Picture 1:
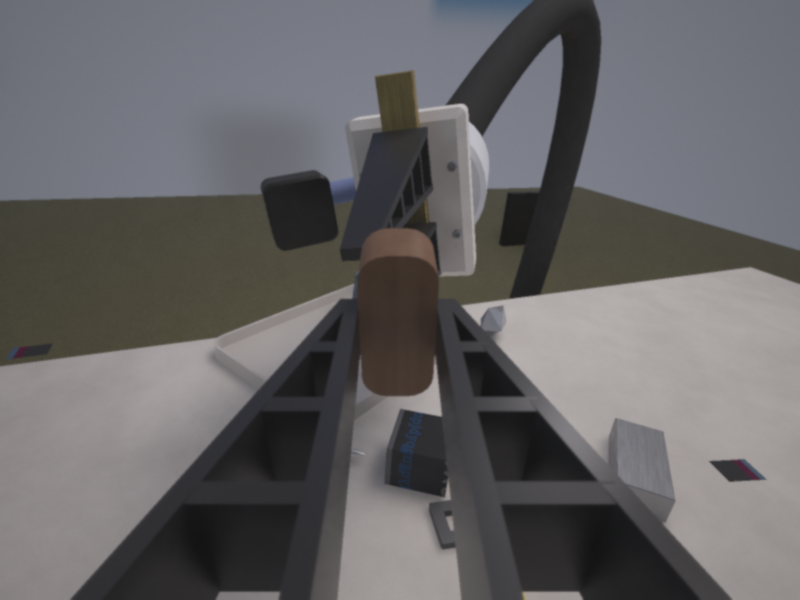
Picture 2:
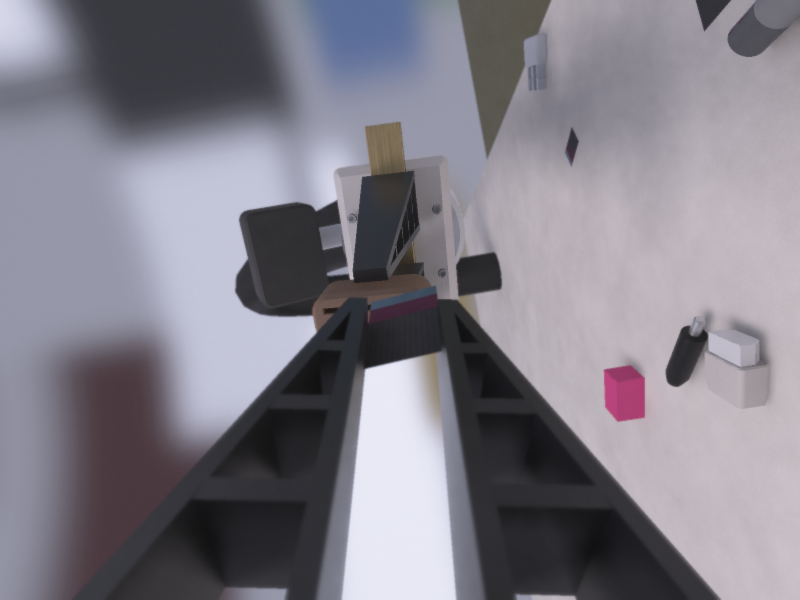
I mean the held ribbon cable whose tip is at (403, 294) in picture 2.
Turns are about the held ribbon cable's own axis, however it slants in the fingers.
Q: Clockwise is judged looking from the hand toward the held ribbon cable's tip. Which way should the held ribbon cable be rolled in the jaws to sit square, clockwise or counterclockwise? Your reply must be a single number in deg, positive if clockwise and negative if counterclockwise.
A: 18
